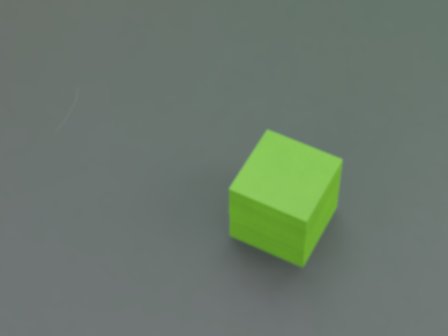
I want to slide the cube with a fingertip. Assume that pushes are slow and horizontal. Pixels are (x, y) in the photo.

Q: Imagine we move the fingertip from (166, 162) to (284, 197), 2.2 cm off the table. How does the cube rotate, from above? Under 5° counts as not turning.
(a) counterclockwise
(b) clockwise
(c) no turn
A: a
